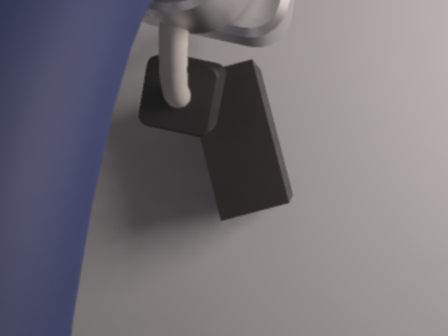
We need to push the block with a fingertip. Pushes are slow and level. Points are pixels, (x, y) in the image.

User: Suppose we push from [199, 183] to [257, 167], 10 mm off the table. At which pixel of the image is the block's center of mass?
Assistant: [242, 139]

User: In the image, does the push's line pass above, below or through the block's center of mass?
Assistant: Below it

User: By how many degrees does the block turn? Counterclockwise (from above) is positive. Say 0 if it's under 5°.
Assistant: 38
